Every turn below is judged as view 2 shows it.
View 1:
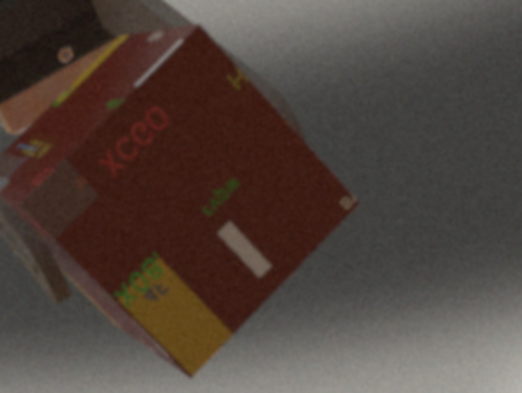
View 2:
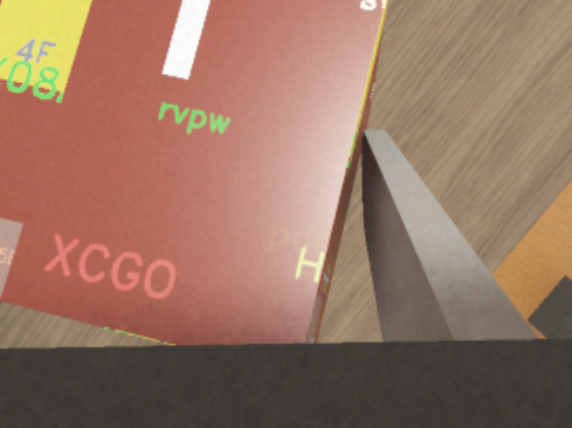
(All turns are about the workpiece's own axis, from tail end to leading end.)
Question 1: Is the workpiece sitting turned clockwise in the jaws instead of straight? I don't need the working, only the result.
yes
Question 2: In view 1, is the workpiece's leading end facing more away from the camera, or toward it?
toward
